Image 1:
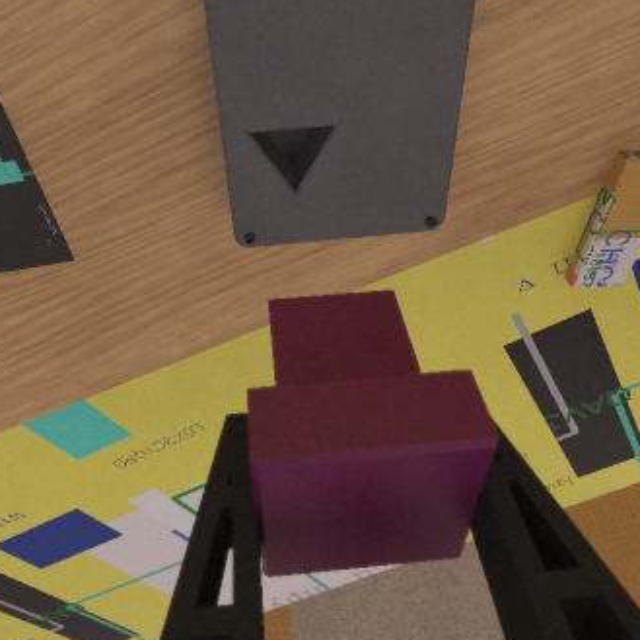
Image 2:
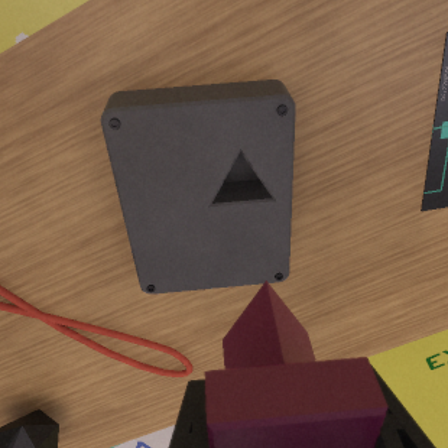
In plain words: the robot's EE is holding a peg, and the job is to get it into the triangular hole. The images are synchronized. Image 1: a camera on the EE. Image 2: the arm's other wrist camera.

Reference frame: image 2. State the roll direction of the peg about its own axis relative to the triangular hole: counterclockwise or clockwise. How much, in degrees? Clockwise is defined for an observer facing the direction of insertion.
1° clockwise

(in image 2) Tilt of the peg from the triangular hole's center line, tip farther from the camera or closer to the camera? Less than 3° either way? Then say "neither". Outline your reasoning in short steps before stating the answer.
If it were straight, the peg would be seen about 47° from end-on
It's seen about 47° from end-on
Its tail end leans 47 - 47 = 0°
=> neither

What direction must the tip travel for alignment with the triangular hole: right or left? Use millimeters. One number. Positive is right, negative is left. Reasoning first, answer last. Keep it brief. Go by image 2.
Tip at [264, 315], triangular hole at [242, 186]
Gap along the axis ≈ 74.1 mm
Pushed straight in, it lands at [240, 190]
Its miss has a component of 2.4 px left
Scale that way ≈ 2.35 px/mm
Offset = 2.4 / 2.35 = 1.0 mm
=> 1.0
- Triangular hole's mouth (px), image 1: [293, 152]
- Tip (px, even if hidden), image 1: [329, 316]
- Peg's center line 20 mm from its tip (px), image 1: [344, 392]
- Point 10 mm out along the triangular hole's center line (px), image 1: [296, 169]
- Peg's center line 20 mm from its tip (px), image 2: [276, 372]
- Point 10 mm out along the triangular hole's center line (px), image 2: [244, 198]
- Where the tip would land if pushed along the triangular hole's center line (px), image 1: [295, 148]
